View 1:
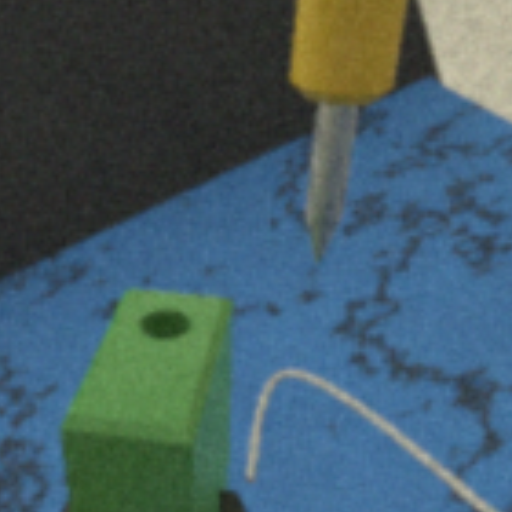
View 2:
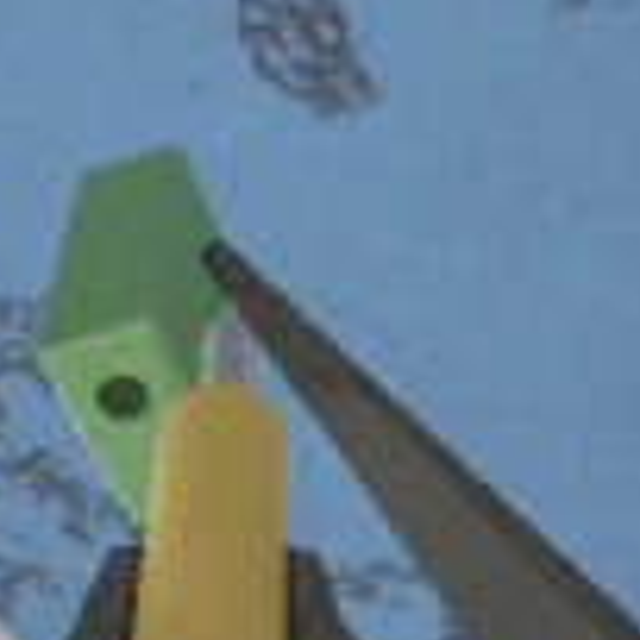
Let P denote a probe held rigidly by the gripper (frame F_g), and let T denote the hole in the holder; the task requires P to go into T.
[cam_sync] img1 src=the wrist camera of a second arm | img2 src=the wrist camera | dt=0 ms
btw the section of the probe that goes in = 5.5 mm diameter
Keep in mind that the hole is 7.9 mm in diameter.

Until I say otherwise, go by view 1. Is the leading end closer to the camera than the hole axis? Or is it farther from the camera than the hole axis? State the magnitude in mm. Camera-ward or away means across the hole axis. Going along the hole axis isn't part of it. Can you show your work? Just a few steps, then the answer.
View 1: leading end at [317, 262], hole at [165, 324]
View 2: leading end at [231, 302], hole at [123, 398]
Let g be the gap along the axis, d the offset away from view 1's camera, and s the offset to the right in view 1
s ≈ 22.6 mm
In view 1 it looks 8.9 mm out along the axis: 0.83 g + 0.55 d - 0.06 s = 8.9
In view 2 it looks -13.9 mm out along the axis: 0.64 g - 0.61 d - 0.47 s = -13.9
Solving: g = 5.2 mm, d = 10.8 mm
So: farther, 10.8 mm
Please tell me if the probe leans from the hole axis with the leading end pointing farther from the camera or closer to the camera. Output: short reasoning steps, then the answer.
If it were straight, the probe would be seen about 61° from end-on
It's seen about 64° from end-on
Its back end leans 64 - 61 = 3° farther from the camera, so its leading end points closer to the camera
So: closer
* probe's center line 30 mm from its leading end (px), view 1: [343, 64]
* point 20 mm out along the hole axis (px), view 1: [161, 202]
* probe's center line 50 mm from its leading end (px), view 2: [214, 574]
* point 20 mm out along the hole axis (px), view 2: [106, 500]
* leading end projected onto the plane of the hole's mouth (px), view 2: [232, 279]
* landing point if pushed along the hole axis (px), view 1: [315, 290]
